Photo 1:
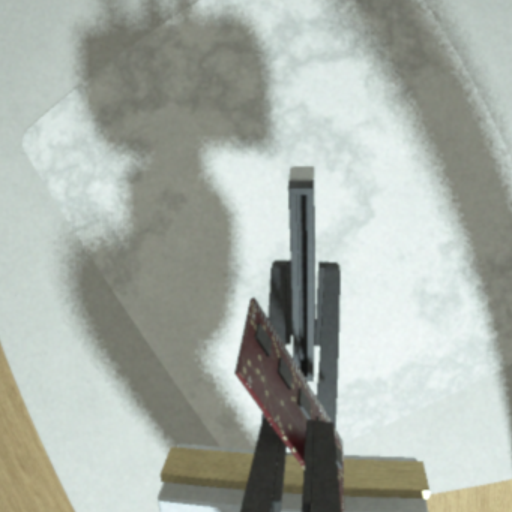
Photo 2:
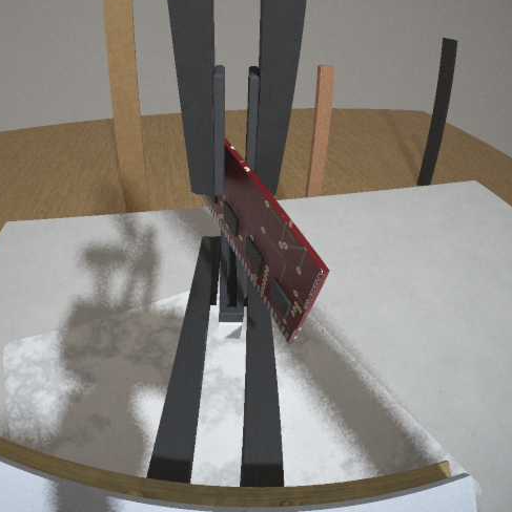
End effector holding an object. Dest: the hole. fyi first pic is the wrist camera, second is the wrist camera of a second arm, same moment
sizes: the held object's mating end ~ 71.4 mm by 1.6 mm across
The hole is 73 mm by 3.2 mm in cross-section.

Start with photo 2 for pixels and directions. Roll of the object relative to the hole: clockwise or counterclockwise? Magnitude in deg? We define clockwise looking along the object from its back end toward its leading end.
counterclockwise, 25°
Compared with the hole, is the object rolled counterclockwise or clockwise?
counterclockwise
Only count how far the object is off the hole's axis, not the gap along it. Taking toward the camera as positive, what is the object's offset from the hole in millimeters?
23 mm
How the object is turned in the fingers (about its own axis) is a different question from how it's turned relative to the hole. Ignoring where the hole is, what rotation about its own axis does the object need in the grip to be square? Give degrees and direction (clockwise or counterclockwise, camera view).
28° clockwise
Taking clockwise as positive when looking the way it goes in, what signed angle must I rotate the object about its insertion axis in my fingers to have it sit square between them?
28°
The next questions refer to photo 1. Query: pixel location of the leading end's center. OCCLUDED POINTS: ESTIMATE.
[302, 377]
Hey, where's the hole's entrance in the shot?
[303, 296]
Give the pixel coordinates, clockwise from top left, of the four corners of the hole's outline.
[296, 194], [306, 194], [307, 377], [299, 377]
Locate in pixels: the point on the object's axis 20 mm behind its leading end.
[300, 420]
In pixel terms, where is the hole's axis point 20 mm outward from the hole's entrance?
[301, 331]
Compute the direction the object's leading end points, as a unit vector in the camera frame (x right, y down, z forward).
[0.13, -0.61, 0.79]
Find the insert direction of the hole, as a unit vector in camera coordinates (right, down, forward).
[0.13, -0.61, 0.79]
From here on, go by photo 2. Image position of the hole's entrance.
[231, 223]
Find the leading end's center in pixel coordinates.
[233, 246]
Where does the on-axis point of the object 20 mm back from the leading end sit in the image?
[236, 201]
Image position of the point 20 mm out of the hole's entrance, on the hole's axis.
[233, 185]
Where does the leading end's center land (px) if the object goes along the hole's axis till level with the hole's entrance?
[231, 272]
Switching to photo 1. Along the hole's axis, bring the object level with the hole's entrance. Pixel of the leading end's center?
[303, 350]
